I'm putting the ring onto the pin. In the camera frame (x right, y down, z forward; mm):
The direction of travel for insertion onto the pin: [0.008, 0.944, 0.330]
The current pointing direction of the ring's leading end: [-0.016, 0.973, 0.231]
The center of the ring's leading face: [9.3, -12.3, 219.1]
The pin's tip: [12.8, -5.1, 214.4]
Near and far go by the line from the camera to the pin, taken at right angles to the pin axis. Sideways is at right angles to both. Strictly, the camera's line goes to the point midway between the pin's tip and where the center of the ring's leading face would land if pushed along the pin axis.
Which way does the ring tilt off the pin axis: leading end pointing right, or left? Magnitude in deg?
1° left

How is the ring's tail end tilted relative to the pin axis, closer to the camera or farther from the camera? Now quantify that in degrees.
6° farther

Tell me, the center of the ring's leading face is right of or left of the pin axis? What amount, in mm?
3.8 mm left

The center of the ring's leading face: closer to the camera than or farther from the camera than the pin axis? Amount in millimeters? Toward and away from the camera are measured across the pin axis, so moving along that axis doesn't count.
6.6 mm farther
